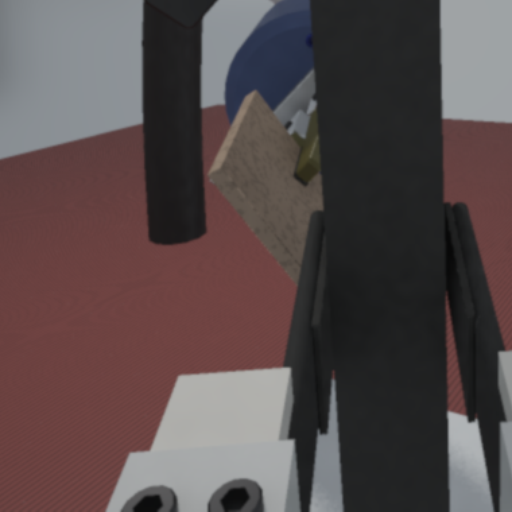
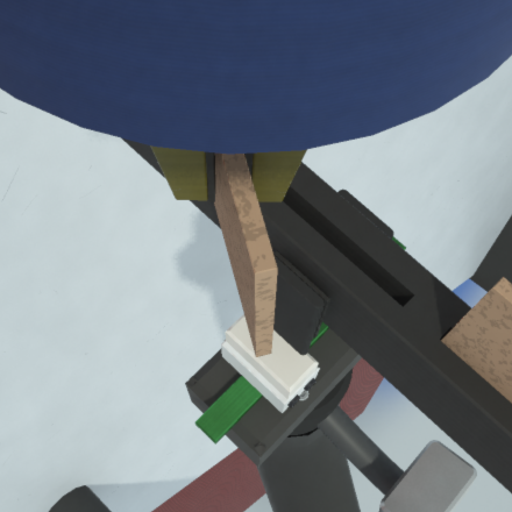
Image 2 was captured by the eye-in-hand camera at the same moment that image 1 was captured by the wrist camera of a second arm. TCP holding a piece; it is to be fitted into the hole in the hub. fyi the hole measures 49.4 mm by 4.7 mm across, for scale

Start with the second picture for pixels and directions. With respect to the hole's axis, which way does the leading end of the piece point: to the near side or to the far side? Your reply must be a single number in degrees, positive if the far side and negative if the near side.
5
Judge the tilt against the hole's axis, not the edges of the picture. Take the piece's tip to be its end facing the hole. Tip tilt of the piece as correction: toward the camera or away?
As correction, the tip should be tilted 5° toward the camera.
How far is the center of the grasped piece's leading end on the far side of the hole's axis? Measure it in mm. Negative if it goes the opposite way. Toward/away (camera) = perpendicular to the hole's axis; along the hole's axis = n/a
-17.6
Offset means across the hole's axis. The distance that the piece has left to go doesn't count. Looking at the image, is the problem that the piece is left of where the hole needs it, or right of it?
It's left of it.
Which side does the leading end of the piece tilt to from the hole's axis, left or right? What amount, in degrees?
4° right
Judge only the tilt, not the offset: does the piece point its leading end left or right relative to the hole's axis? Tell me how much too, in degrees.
4° right
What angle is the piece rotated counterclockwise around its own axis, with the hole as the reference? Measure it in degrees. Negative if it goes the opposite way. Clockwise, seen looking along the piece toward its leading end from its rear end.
-31
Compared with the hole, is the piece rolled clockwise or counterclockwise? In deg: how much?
31° clockwise
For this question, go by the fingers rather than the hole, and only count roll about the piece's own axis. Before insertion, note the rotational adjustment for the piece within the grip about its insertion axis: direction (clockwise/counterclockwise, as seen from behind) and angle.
Clockwise, 14°
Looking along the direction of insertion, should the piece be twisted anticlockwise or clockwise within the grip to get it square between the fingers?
clockwise
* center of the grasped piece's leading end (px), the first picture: (280, 253)
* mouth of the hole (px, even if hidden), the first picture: (393, 234)
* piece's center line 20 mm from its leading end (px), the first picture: (289, 210)
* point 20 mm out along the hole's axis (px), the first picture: (398, 188)
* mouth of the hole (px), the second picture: (335, 236)
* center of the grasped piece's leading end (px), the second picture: (236, 257)
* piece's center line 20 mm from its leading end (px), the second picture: (233, 220)
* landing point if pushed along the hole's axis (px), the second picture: (234, 274)
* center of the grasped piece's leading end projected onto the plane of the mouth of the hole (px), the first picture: (270, 280)
